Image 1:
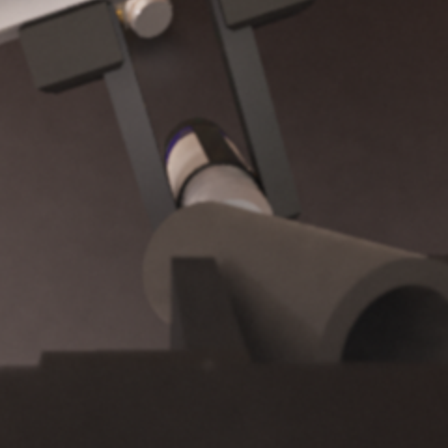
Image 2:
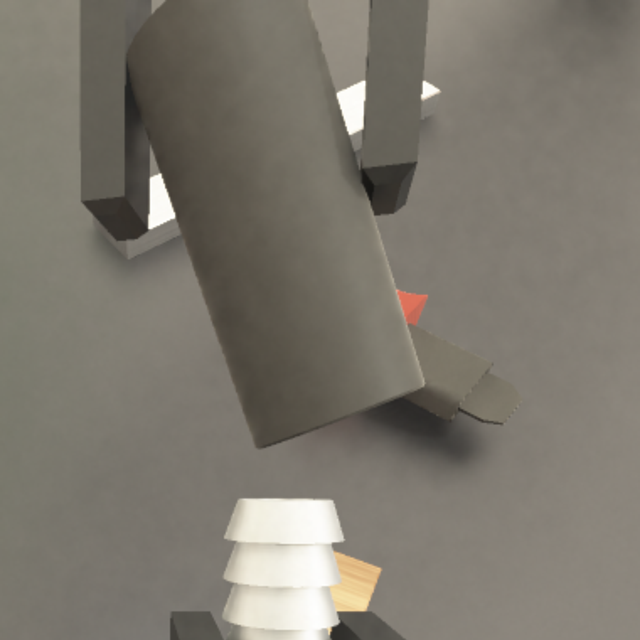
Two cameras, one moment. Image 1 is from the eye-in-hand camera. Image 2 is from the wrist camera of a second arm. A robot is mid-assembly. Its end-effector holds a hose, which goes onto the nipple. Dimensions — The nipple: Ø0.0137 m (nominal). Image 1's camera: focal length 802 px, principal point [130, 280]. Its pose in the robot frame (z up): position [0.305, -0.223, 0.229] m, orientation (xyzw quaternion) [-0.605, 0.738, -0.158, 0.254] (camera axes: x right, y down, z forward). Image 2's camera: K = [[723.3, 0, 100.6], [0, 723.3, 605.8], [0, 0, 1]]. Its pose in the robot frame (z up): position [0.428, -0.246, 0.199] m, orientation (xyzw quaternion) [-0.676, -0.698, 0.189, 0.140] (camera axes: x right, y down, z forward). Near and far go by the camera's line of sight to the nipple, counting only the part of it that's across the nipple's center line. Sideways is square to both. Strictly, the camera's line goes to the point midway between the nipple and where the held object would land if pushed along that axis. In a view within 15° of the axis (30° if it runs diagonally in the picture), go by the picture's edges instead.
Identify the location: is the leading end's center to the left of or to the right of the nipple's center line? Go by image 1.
Left
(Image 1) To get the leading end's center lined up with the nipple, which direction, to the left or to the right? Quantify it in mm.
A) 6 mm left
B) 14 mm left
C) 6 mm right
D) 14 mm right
C
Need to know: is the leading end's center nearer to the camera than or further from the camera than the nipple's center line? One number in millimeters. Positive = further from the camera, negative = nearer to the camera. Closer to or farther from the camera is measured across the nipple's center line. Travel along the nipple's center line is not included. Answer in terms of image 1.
0
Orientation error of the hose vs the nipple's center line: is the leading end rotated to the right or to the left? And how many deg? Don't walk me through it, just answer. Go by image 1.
Left, 21°
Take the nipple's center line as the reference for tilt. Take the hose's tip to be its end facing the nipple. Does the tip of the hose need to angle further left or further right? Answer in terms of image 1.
Further right
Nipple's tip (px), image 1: [234, 233]
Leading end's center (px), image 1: [204, 267]
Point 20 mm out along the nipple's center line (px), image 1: [252, 274]
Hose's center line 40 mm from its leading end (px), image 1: [380, 346]
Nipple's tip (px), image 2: [284, 499]
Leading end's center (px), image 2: [337, 419]
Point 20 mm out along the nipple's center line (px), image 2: [292, 318]
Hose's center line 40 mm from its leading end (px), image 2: [220, 60]
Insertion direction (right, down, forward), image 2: [0.00, 0.98, 0.17]
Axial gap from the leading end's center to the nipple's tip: 9 mm
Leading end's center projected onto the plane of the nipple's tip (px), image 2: [332, 499]
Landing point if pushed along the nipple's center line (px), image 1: [198, 248]
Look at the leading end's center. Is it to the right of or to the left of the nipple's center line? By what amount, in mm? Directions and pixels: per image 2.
Right, 5 mm
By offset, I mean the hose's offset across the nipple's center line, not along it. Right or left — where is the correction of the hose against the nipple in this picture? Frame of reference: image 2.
Left
